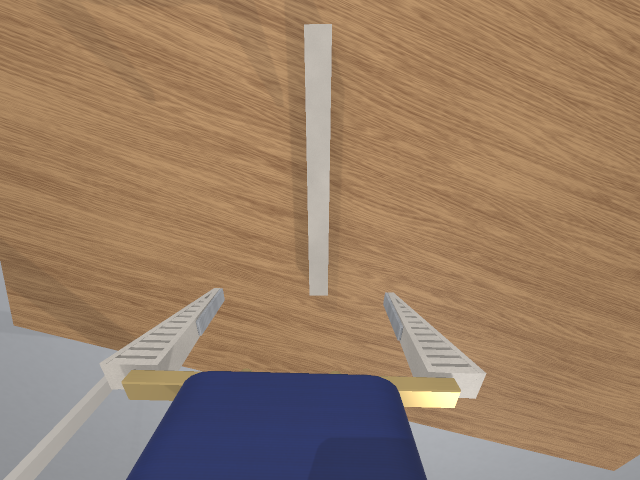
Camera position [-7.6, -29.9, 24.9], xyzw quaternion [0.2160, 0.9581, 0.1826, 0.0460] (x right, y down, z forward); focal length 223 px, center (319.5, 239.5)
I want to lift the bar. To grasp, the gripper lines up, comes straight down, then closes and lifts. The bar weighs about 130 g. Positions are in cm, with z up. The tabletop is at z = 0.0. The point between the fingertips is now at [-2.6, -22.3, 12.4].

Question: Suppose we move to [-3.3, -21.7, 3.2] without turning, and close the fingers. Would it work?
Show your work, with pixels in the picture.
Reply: Open fingertips: [268, 243] and [369, 246]
Their height above the table: 3.2 cm
Way in: clear.
Between the pads: nothing. They close 0.6 cm short of it.
Answer: No.
